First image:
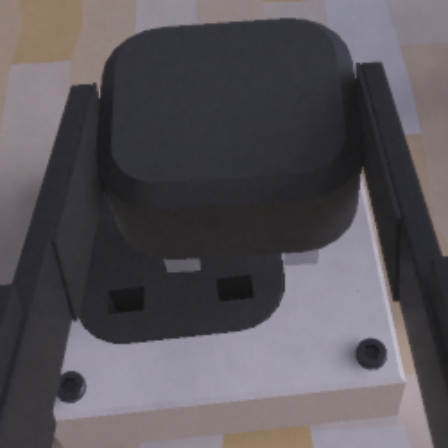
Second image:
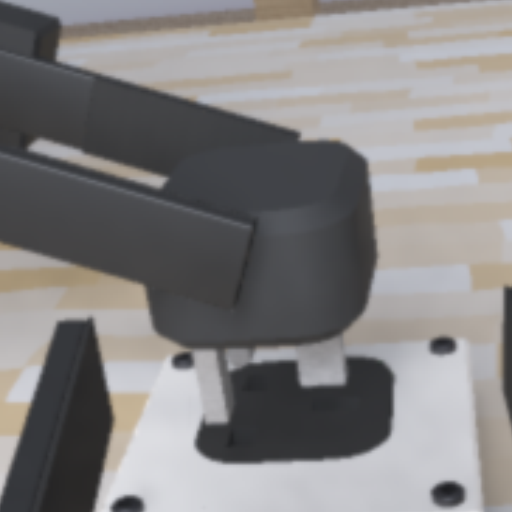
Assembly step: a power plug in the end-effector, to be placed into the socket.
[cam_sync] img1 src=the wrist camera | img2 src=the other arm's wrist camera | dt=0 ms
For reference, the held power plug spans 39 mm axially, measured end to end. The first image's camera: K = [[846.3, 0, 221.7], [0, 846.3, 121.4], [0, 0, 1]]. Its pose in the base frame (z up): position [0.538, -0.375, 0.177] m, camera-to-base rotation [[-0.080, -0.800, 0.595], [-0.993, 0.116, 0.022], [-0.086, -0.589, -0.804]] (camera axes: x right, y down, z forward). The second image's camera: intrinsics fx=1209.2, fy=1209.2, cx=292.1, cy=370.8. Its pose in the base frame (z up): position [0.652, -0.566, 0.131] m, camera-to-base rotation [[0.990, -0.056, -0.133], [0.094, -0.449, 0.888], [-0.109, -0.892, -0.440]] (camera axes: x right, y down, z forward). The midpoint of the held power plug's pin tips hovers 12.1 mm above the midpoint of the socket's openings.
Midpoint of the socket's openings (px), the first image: (177, 252)
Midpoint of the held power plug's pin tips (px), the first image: (240, 215)
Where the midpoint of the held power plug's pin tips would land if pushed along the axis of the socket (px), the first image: (244, 244)
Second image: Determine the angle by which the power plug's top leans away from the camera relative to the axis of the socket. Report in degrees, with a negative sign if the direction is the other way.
0
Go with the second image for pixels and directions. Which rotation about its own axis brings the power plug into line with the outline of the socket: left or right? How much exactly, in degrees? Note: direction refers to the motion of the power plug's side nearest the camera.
Right, 3°
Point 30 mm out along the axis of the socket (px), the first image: (156, 174)
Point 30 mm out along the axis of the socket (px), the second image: (280, 262)
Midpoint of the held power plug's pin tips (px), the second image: (283, 383)
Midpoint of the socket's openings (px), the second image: (297, 405)
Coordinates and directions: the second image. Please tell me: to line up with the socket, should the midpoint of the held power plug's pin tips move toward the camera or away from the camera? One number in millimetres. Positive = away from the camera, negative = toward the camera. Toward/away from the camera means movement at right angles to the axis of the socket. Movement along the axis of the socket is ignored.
14
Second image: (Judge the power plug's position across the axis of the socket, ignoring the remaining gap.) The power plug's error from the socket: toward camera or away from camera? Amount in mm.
Toward camera, 14 mm.
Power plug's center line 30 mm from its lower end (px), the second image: (260, 227)
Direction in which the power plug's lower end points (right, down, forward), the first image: [0.07, 0.57, 0.82]
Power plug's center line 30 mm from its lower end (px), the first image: (230, 128)
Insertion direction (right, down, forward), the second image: [0.11, 0.89, 0.44]
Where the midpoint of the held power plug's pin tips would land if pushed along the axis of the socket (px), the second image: (291, 441)
